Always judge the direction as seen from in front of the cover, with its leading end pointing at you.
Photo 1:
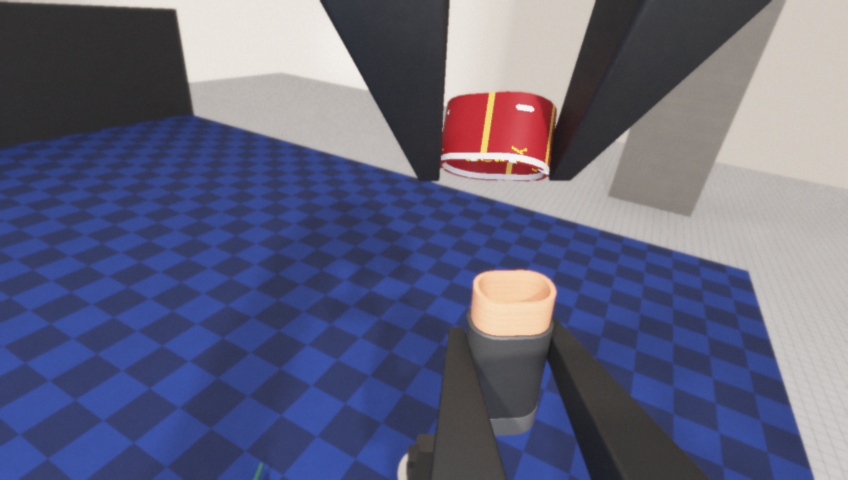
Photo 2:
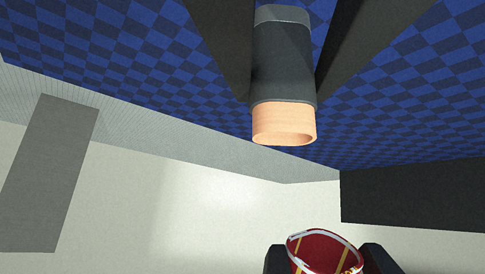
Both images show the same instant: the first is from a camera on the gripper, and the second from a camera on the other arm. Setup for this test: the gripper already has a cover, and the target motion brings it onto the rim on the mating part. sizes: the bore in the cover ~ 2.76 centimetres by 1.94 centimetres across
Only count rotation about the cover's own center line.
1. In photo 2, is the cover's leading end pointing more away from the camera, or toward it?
toward
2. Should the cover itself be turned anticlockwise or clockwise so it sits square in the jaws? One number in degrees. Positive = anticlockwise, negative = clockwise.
-29
